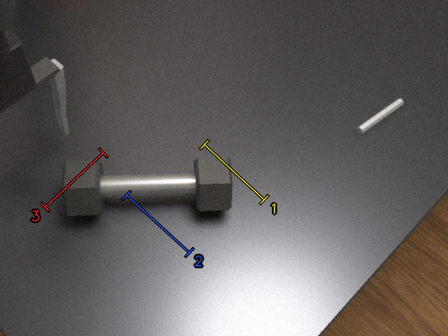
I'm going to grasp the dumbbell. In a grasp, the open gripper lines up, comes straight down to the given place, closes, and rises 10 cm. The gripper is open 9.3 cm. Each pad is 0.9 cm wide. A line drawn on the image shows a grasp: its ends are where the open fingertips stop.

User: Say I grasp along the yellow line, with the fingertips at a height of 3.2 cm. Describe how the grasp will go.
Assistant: It slips out of the fingers as they lift.
